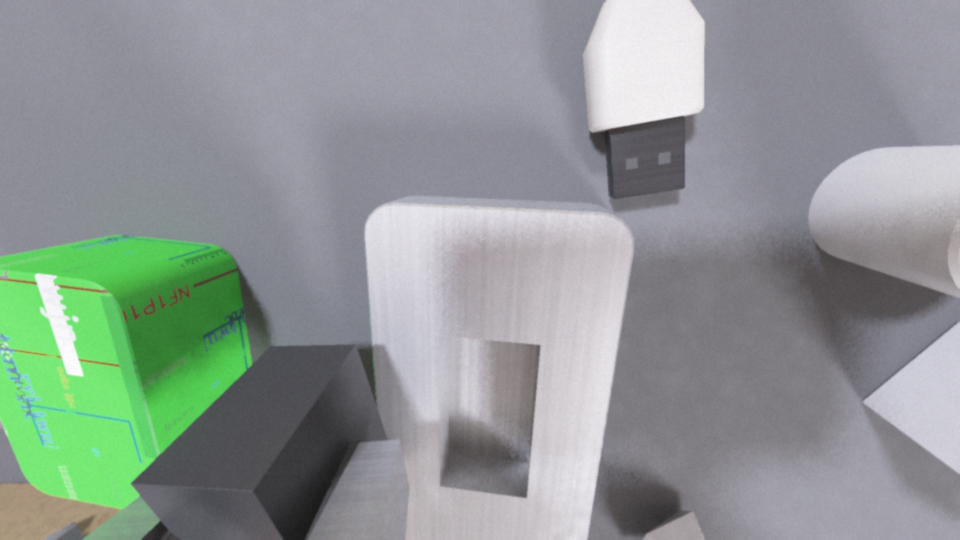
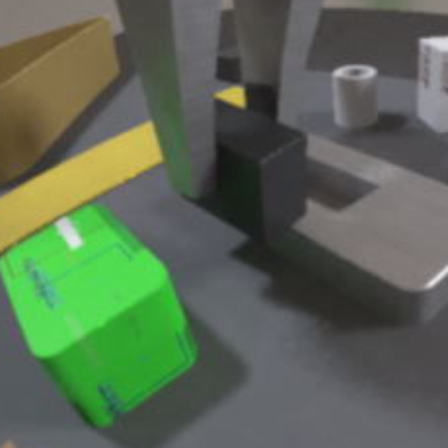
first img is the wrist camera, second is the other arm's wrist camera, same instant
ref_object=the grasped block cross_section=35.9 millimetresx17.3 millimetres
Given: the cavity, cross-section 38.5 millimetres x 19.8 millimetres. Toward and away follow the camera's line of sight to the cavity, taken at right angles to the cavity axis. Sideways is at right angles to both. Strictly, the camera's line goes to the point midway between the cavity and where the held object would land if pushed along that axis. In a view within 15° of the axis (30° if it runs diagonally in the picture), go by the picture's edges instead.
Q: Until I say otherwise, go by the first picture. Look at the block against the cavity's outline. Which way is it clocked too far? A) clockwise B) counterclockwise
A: B

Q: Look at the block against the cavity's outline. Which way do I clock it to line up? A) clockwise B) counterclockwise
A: A

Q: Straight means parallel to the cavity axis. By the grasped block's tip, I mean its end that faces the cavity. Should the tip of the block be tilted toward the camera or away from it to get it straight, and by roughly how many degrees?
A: Away from the camera, 8°

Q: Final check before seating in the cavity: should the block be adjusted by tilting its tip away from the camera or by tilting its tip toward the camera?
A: It should be adjusted by tilting its tip 8° away from the camera.

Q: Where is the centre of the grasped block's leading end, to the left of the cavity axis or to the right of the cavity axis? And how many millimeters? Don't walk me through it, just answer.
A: 28.0 mm left

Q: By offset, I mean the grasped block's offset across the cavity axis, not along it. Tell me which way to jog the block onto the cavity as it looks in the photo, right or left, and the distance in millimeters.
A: Right, 28.0 millimeters
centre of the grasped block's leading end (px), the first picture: (340, 415)
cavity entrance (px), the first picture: (485, 422)
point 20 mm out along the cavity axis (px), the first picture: (470, 511)
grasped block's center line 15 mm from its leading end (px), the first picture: (298, 487)
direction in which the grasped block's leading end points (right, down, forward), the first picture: [0.13, -0.44, 0.89]
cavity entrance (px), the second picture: (317, 180)
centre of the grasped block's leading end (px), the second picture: (241, 205)
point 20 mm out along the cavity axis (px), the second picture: (312, 124)
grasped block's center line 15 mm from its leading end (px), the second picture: (237, 162)
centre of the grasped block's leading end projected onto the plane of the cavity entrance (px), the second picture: (243, 218)
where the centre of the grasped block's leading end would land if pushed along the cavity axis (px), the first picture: (351, 400)

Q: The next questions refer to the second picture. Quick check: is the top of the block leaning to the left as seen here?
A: No.

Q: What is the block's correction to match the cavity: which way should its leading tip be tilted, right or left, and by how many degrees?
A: Right, 5 degrees
